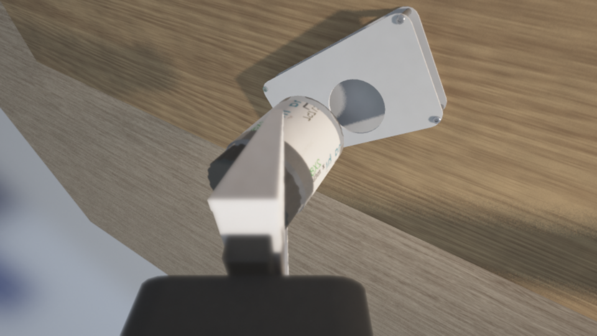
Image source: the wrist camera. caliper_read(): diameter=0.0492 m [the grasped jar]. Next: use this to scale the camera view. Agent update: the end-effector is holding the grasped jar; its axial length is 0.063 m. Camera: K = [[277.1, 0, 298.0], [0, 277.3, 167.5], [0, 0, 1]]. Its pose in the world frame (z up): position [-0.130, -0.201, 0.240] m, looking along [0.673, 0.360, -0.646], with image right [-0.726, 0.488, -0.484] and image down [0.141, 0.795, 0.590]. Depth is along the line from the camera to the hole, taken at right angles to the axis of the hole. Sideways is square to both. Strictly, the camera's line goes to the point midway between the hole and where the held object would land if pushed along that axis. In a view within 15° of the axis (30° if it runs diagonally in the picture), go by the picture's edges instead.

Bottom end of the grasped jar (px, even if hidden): (308, 131)
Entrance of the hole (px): (355, 107)
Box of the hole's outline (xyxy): [328, 79, 385, 133]
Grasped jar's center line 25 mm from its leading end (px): (287, 154)
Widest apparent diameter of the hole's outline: 59 px
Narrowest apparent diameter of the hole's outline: 51 px
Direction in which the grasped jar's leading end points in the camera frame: [0.48, -0.59, 0.65]
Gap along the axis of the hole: 88 mm
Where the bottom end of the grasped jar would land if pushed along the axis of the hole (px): (357, 77)
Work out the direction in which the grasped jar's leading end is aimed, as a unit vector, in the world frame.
[0.00, 0.00, -1.00]
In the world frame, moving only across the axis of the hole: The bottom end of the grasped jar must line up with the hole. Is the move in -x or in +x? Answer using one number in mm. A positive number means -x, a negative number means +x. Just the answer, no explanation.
-13
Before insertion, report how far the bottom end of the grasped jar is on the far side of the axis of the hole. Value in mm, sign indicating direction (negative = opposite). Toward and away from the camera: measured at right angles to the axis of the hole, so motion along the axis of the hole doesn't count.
-23
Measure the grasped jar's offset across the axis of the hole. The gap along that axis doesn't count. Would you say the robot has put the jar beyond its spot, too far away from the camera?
No
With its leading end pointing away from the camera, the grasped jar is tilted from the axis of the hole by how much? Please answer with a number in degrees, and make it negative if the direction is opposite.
0
